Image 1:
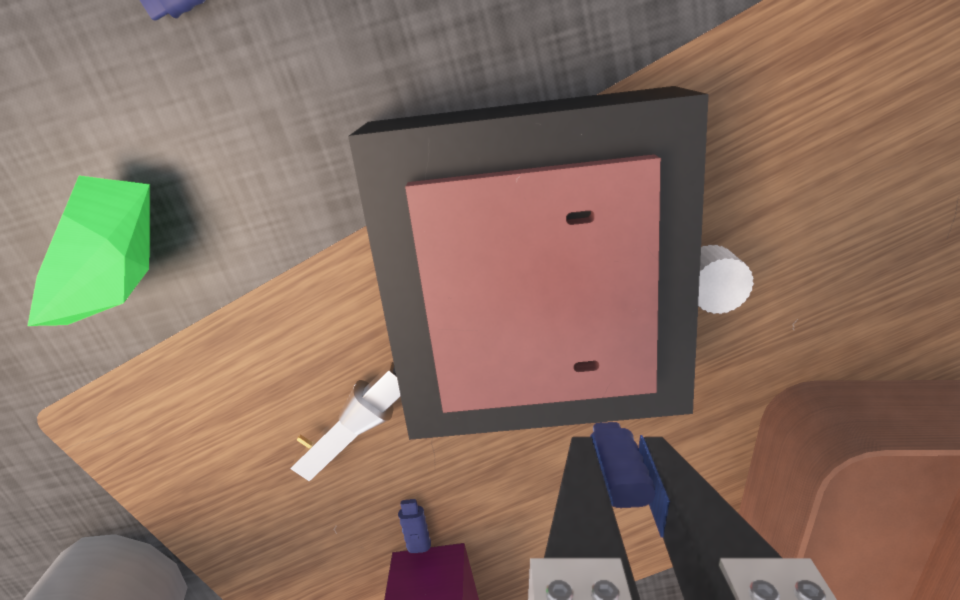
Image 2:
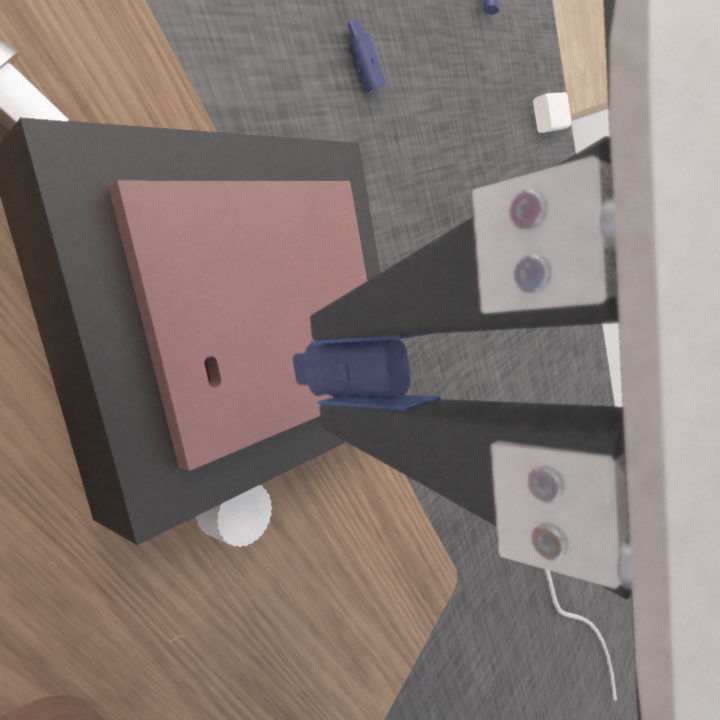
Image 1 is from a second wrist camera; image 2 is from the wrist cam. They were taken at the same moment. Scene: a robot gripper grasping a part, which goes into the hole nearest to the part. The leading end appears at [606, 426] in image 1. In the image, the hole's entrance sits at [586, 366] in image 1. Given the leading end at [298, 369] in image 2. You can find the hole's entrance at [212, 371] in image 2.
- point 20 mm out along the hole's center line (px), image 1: [597, 399]
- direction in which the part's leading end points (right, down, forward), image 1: [0.00, -0.36, 0.93]
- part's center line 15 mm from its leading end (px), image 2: [346, 368]
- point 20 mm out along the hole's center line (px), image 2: [254, 372]
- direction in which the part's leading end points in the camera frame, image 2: [-0.75, 0.00, 0.67]
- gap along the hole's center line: 35.8 mm
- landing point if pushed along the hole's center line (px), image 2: [217, 369]
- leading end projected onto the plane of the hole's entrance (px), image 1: [585, 362]
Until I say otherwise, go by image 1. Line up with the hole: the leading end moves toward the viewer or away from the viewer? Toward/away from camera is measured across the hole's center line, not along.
away
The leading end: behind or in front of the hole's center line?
in front
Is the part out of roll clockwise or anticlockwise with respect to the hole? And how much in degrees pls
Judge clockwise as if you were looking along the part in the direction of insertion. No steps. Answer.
2 degrees clockwise
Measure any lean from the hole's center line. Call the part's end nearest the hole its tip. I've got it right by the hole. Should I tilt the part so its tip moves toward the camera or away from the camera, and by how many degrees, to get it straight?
Tip toward the camera, 3°
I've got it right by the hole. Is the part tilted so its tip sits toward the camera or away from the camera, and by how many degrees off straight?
Tip away from the camera, 3°
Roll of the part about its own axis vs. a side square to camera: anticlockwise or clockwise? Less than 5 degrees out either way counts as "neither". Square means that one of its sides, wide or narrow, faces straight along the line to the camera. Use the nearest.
clockwise
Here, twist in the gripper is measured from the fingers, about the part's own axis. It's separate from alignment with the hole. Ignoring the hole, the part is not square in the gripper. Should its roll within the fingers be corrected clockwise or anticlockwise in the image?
Clockwise
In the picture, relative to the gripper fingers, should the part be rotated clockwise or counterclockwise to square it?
It should be rotated clockwise.
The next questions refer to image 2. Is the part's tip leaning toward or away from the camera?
It's leaning toward the camera.
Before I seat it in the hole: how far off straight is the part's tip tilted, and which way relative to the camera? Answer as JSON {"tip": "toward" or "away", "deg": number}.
{"tip": "toward", "deg": 3}
